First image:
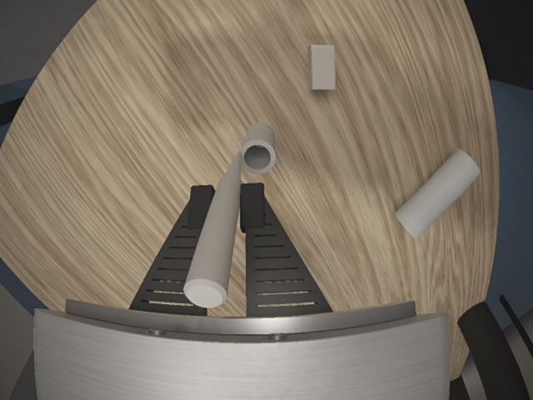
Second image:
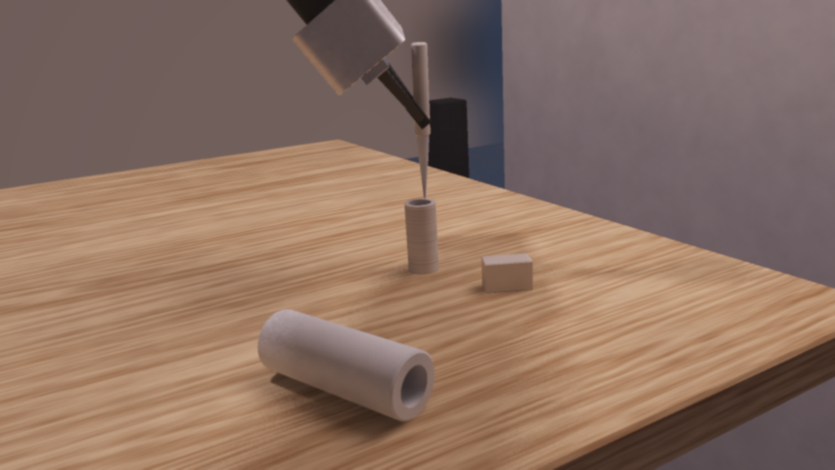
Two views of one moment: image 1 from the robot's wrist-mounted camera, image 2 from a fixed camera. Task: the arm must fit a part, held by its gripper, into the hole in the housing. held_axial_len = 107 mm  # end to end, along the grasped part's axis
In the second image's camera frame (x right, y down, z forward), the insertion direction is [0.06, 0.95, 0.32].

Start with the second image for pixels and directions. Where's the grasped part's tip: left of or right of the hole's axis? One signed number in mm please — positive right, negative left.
4

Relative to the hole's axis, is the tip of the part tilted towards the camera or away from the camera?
away

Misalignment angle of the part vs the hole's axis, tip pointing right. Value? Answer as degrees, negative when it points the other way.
-1

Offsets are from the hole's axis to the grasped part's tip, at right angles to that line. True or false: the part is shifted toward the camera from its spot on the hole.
False

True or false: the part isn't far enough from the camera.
False

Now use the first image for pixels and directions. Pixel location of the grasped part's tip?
(239,152)

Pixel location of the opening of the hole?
(257,157)

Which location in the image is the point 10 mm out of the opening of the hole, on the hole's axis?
(256,163)

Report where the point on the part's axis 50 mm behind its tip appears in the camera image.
(229,189)

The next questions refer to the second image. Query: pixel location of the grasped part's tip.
(424,198)

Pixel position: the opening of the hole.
(419,202)

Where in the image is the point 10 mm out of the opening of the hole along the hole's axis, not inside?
(419,188)

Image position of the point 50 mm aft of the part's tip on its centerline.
(422,128)

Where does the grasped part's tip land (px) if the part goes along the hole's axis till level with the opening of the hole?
(424,198)

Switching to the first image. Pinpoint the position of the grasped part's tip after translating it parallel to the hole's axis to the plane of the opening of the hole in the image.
(239,151)
